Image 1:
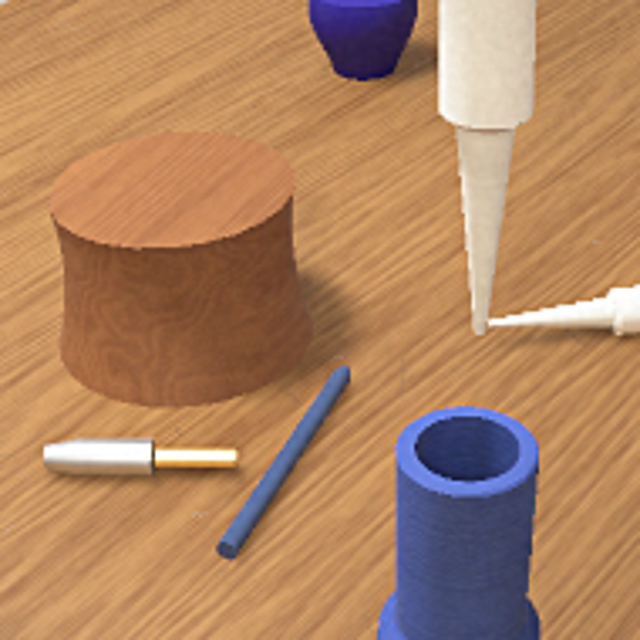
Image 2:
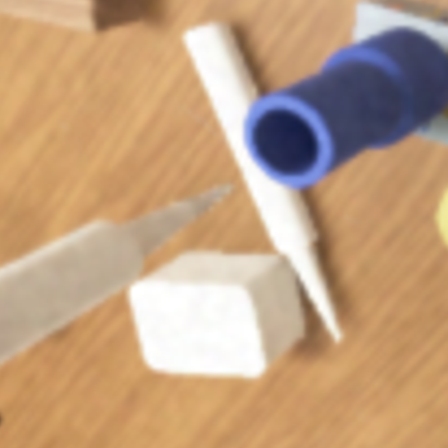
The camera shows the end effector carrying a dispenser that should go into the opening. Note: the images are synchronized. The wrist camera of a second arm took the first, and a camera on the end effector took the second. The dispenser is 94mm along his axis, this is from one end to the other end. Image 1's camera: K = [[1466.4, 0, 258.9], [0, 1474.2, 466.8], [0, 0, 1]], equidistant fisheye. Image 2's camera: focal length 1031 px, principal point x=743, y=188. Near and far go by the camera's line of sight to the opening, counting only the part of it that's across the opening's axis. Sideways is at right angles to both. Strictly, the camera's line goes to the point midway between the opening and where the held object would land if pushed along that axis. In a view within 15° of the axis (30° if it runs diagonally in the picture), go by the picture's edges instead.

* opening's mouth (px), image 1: x=467, y=448
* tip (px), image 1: x=479, y=331
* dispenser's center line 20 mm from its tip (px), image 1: x=484, y=192
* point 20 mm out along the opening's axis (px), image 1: x=472, y=324
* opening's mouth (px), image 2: x=285, y=142
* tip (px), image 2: x=230, y=186
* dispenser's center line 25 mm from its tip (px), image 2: x=137, y=239
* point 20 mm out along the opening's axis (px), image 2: x=225, y=175
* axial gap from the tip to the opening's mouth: 20 mm
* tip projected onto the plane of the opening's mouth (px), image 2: x=290, y=152
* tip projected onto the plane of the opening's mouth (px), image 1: x=474, y=457
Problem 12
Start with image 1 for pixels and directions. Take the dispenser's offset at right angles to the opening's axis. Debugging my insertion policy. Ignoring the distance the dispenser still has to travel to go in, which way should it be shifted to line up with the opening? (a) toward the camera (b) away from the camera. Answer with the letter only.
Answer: b
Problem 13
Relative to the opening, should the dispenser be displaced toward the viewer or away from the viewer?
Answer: Away from the viewer
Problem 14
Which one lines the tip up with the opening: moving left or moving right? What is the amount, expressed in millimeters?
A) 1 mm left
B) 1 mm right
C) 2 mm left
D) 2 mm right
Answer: A
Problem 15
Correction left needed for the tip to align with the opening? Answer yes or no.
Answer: yes
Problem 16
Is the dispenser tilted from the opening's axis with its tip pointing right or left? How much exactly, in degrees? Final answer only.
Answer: 0.0°
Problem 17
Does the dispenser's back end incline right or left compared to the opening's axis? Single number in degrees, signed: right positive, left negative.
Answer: 0.0
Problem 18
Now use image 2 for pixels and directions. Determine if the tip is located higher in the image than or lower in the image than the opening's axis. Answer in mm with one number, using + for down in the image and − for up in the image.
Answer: 2
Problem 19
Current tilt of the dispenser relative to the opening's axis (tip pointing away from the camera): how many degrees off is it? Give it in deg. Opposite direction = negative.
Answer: 0.0
